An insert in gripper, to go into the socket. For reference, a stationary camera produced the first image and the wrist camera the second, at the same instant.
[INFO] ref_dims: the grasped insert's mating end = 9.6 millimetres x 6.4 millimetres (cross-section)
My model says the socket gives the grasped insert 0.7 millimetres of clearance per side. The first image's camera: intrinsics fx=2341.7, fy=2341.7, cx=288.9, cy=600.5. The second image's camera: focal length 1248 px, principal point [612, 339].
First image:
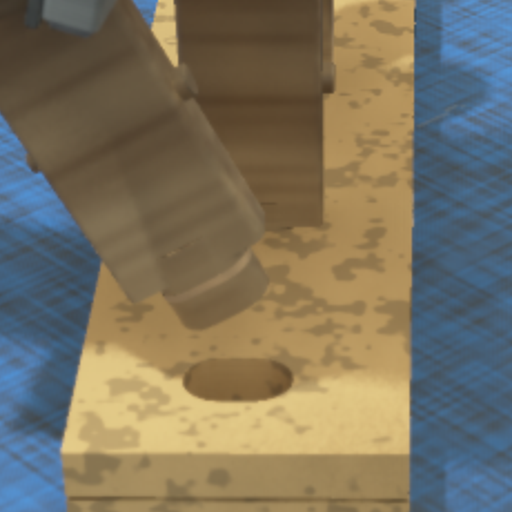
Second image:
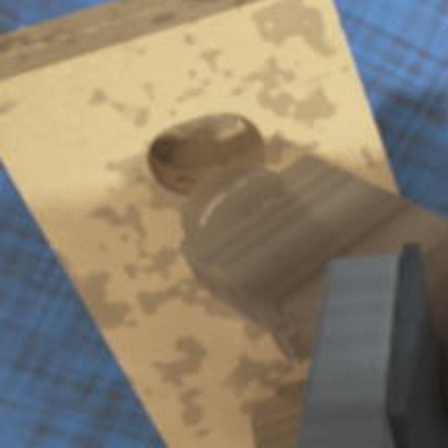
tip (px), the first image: [228, 303]
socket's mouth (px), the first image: [237, 379]
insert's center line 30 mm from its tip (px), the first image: [59, 46]
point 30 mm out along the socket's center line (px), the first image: [224, 99]
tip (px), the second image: [225, 203]
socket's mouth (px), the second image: [207, 154]
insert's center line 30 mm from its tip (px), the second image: [432, 319]
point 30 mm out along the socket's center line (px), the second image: [233, 335]
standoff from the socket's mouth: 8 mm
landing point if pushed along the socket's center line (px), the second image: [218, 162]
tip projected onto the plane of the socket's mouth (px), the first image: [231, 373]
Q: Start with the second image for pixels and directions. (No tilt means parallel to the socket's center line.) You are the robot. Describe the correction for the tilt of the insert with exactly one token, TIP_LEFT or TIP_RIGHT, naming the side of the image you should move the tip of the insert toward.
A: TIP_RIGHT
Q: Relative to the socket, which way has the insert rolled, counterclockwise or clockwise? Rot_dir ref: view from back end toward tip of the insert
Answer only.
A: counterclockwise
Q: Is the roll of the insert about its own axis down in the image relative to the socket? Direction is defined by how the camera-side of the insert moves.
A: yes
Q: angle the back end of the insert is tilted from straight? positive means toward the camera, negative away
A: +6.5°
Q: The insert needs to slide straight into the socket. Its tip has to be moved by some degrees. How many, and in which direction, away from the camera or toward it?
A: 6.5 degrees, toward the camera.
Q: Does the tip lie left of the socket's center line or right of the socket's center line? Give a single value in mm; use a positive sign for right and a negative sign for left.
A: 1
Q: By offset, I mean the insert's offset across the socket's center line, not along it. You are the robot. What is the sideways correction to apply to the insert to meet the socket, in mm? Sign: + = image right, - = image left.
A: -1 mm
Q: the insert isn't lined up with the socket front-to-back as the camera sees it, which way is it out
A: back, away from the camera
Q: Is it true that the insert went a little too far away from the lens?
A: Yes
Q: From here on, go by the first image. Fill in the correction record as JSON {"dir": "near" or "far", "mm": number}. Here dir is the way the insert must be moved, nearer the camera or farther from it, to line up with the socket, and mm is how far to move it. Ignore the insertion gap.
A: {"dir": "near", "mm": 1}
